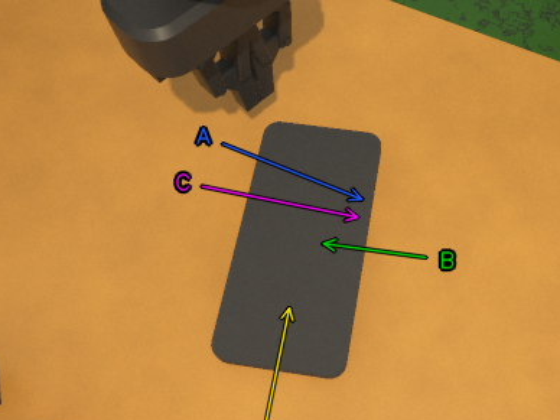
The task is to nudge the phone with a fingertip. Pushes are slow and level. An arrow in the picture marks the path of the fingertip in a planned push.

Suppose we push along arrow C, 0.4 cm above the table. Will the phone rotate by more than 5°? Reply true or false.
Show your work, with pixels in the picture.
The push goes from (202, 186) to (357, 217).
In the picture, it goes mostly right.
The center of mass is at (302, 240).
The push's line passes above the center of mass.
Pushing right, above the center of mass, turns it clockwise.
Answer: true
